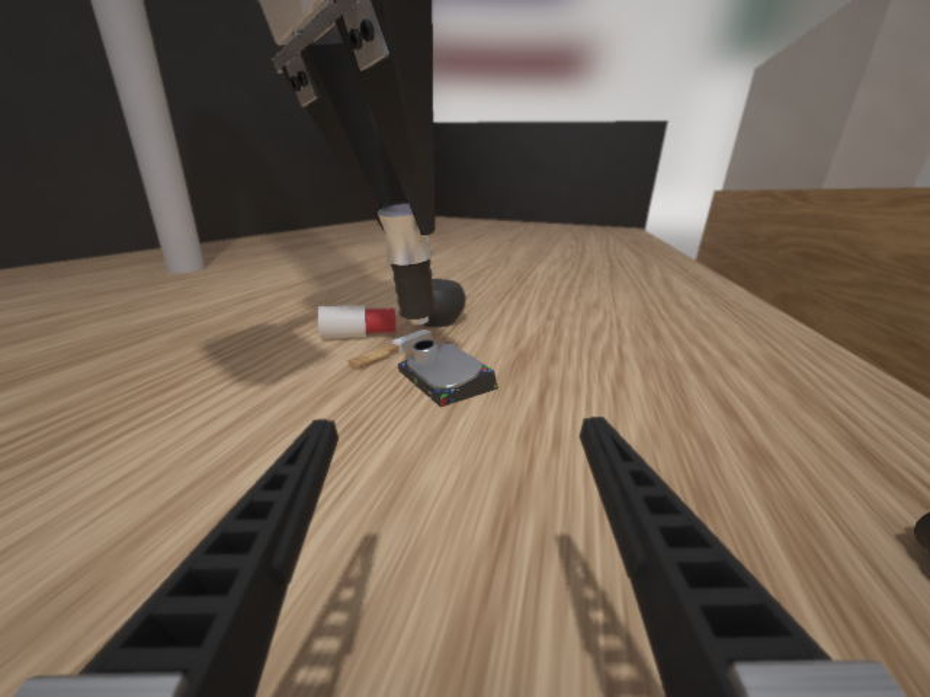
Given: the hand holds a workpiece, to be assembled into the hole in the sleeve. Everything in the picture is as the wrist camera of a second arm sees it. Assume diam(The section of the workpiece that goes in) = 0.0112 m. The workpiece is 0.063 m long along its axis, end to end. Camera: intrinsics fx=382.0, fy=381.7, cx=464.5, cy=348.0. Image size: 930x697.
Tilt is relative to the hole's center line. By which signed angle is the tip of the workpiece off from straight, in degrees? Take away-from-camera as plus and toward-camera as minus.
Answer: +5°

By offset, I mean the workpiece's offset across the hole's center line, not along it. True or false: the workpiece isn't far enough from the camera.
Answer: True

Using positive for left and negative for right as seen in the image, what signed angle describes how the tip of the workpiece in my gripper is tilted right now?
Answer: 3°

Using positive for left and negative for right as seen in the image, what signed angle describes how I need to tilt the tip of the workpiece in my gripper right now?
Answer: -3°

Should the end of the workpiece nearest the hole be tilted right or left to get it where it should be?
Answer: right
